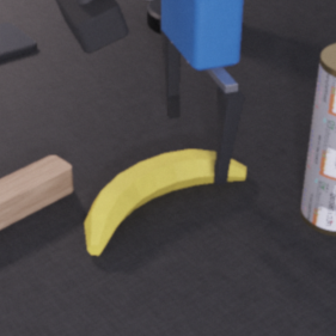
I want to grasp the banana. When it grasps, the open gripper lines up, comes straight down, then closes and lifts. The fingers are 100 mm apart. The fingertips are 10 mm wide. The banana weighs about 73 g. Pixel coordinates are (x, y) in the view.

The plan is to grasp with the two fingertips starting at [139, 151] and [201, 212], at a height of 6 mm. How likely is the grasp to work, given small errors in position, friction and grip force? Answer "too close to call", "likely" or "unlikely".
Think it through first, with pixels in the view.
Way in: clear.
The fingers overlap it by 21 mm from their tips.
Width at the pads: 30 mm
Once gripped, the pads press on it head-on.
Weight: about 73 g
Center of mass: [152, 186], 22 mm horizontally from the middle of where it's gripped
The pads can hold that.
Answer: likely
